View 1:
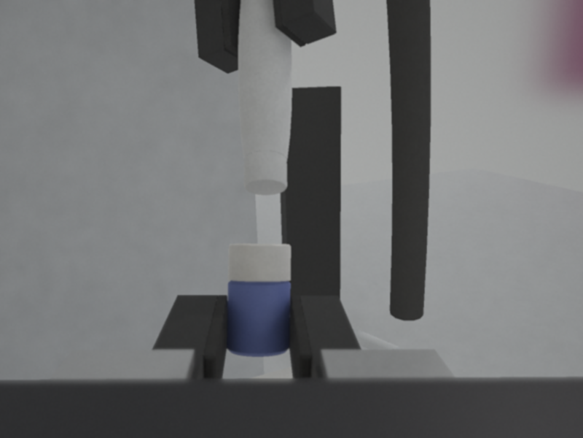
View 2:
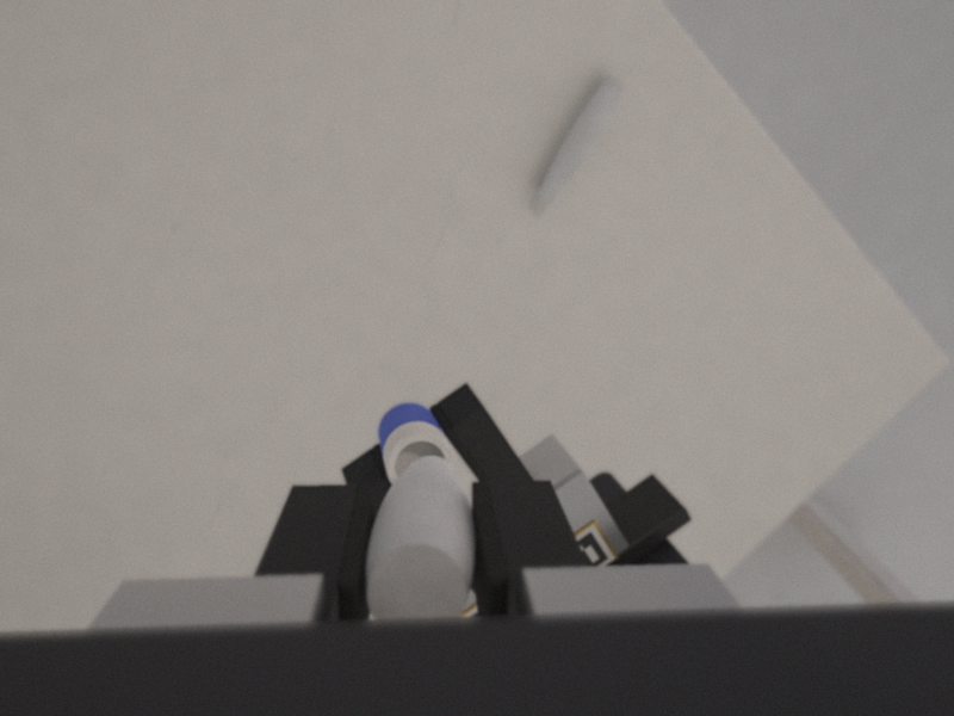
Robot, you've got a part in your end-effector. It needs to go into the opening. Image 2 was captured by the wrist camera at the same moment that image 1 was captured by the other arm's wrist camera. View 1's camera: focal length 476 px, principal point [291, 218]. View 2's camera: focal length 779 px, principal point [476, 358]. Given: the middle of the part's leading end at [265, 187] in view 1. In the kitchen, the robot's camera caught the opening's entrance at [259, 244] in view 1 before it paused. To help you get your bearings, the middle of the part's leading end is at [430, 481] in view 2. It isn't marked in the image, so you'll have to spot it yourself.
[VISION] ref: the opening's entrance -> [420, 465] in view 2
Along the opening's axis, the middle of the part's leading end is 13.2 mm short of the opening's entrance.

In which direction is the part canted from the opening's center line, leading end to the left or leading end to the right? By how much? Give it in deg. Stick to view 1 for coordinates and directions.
right, 1 deg
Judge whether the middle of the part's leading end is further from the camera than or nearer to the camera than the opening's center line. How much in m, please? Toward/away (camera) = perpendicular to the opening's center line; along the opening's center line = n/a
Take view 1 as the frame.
further, 0.0012 m
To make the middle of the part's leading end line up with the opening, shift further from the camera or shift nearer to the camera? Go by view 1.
nearer
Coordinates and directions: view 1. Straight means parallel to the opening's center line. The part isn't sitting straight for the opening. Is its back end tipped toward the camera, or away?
Away
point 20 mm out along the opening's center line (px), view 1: [261, 157]
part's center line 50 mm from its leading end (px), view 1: [264, 14]
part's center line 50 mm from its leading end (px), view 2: [422, 548]
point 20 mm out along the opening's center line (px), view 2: [434, 503]
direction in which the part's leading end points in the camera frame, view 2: [-0.04, -0.01, 1.00]
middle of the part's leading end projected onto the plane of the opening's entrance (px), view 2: [421, 458]
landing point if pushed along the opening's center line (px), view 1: [264, 244]
